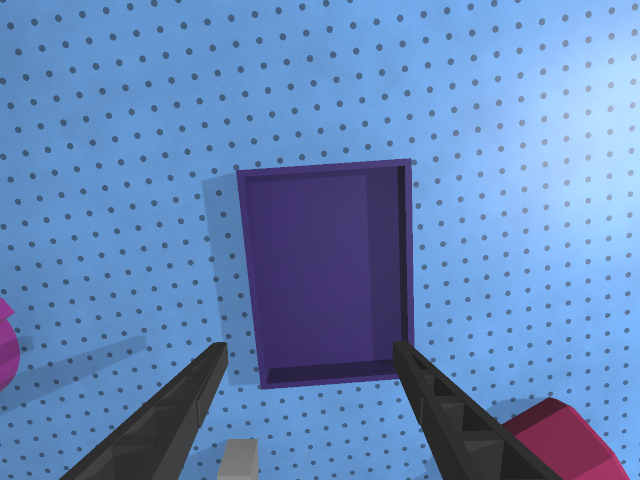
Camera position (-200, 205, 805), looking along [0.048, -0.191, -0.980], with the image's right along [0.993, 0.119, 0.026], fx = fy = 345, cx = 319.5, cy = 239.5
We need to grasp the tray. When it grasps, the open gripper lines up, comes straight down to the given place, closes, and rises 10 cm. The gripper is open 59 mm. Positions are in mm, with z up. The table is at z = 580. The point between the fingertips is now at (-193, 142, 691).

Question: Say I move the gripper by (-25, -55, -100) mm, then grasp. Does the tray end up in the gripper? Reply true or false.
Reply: true

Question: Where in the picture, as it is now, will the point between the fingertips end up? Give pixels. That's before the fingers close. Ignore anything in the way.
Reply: (264, 346)

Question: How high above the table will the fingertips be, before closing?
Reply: 12 mm
